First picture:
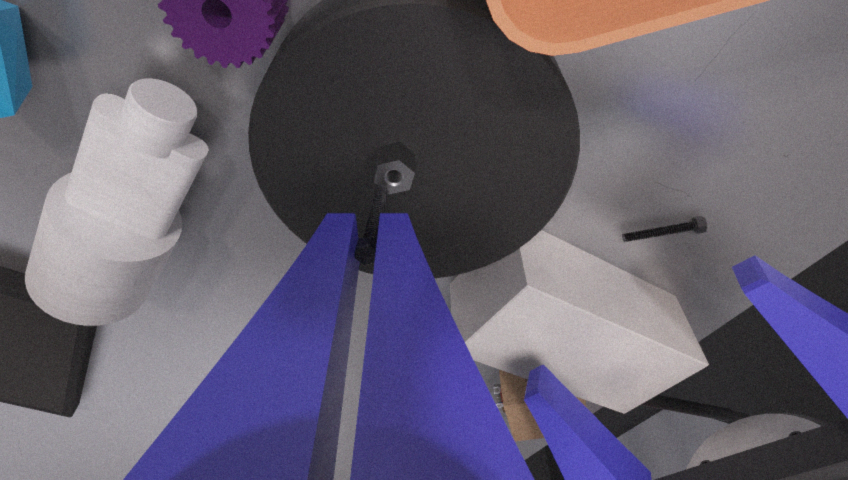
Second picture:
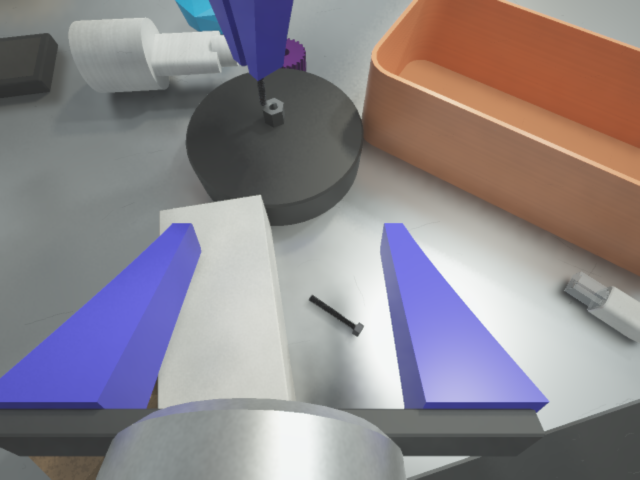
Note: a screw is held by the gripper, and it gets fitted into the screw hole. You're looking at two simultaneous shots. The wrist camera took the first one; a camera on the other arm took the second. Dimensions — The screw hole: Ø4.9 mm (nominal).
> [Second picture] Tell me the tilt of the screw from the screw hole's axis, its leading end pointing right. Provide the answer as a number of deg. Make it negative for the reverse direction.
-3
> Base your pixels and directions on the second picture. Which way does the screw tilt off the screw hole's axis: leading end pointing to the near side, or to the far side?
near side
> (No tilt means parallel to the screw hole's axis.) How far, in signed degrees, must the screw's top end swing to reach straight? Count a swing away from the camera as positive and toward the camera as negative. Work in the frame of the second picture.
-6°
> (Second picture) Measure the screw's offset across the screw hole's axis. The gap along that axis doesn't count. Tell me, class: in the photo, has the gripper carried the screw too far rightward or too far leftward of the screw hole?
It has carried it too far leftward.
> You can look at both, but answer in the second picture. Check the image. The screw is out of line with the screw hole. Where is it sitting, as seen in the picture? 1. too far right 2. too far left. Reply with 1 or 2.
2
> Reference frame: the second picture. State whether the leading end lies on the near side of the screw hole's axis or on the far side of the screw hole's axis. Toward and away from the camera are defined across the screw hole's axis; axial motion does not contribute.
far side
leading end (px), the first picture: (382, 190)
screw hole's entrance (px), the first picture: (394, 177)
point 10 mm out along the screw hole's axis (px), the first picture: (392, 198)
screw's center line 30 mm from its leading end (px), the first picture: (367, 250)
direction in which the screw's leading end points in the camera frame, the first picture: [0.06, -0.60, 0.80]
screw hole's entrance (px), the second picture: (273, 106)
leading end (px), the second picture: (263, 104)
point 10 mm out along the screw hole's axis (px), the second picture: (270, 92)
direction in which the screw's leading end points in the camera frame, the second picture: [-0.05, 0.50, 0.86]
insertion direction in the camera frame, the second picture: [-0.02, 0.40, 0.92]
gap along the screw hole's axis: 1 mm
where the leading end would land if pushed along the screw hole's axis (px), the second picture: (263, 105)
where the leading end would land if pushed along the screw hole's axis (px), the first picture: (382, 187)
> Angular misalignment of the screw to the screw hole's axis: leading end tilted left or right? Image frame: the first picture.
right
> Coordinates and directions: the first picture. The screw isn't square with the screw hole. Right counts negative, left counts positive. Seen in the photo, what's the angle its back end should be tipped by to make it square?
-4°
